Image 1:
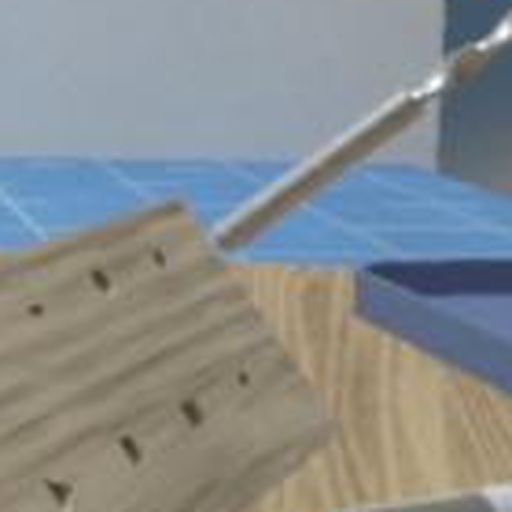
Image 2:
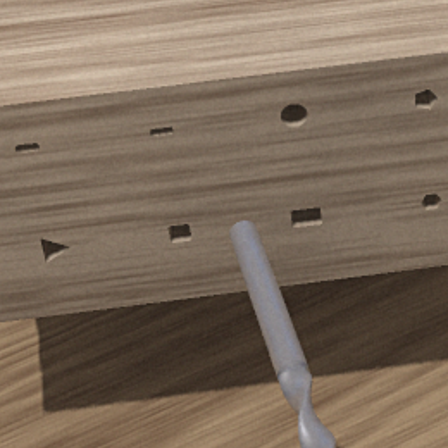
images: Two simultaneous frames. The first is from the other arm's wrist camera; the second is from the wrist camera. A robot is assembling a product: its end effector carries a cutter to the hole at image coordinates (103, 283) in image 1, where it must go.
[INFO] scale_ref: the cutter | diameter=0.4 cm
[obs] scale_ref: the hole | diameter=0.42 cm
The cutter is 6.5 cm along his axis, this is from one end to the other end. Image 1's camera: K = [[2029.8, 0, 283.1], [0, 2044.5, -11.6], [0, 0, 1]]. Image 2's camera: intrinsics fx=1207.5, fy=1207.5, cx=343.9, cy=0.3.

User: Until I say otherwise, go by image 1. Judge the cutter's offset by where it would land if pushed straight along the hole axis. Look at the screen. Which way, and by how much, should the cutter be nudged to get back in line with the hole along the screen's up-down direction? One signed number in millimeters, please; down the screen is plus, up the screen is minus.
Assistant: -4.8 mm

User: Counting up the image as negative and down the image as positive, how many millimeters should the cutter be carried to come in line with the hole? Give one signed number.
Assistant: -4.8 mm

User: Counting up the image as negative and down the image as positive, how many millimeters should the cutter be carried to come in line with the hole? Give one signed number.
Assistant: -4.8 mm

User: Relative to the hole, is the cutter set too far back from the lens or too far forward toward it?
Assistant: Too far forward toward the lens, 9.7 mm.

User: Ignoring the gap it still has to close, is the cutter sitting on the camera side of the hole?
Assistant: Yes

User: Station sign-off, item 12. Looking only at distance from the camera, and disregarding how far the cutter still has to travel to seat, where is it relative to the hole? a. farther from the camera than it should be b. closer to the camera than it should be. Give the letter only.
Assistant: b

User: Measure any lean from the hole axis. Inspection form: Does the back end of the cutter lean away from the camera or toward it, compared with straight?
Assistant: The back end leans 11° away from the camera.
